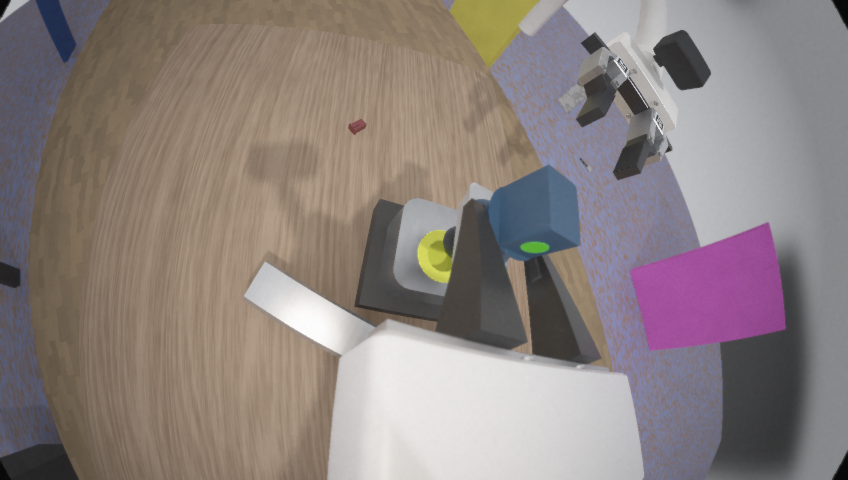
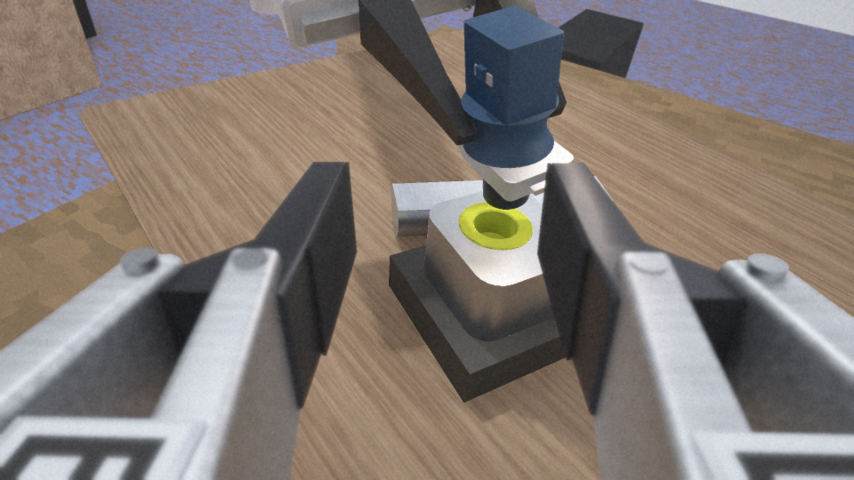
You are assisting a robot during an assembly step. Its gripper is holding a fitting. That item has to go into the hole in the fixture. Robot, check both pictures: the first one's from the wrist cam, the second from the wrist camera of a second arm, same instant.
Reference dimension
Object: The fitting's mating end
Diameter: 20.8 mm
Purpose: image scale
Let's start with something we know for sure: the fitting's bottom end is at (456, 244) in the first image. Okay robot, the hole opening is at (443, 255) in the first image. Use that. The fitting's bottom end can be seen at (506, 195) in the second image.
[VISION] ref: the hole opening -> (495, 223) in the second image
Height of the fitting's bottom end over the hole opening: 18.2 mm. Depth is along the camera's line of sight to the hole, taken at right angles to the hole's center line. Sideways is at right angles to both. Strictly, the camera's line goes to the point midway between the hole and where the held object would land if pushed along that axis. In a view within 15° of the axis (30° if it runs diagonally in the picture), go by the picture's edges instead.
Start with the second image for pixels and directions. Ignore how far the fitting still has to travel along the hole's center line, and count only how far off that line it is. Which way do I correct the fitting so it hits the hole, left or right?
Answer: left
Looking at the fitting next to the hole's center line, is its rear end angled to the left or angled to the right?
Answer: Left
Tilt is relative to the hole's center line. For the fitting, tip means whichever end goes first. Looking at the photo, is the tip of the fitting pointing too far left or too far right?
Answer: It's pointing too far right.
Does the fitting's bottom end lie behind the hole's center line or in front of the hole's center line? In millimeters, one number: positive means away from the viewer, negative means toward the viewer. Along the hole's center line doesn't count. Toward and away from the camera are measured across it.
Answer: -2
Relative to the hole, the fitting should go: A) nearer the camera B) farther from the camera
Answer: B
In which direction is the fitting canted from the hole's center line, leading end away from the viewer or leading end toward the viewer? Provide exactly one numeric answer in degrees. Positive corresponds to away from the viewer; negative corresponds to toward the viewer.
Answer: 5
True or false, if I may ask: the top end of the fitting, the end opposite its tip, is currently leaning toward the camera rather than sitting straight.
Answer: True
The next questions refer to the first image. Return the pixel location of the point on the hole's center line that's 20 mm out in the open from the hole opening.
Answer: (458, 247)
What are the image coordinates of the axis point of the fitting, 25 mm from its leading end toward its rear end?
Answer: (484, 234)
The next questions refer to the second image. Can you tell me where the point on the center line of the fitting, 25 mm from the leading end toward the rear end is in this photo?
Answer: (507, 149)
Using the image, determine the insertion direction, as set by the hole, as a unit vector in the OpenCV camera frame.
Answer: [-0.07, 0.76, 0.65]
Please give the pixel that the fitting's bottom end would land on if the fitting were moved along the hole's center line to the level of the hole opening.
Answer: (499, 226)
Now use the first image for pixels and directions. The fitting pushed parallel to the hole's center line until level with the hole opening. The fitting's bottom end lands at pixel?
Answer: (443, 251)
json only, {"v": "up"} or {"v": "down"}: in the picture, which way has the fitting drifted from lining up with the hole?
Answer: {"v": "up"}
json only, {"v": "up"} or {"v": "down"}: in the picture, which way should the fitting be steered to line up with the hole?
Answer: {"v": "down"}
